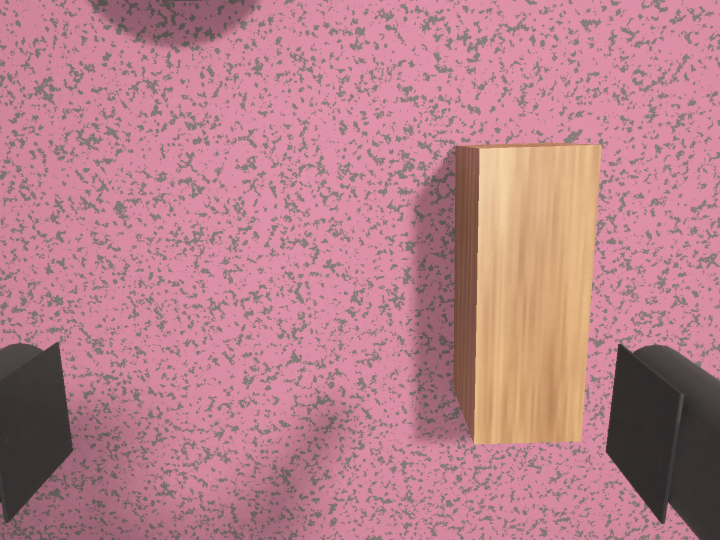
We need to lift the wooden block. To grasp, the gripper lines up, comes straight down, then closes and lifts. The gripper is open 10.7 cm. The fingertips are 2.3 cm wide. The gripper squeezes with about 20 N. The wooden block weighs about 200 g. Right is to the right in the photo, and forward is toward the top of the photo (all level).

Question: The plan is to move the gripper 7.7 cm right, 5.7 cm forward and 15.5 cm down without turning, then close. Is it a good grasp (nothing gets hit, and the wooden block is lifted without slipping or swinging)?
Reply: No
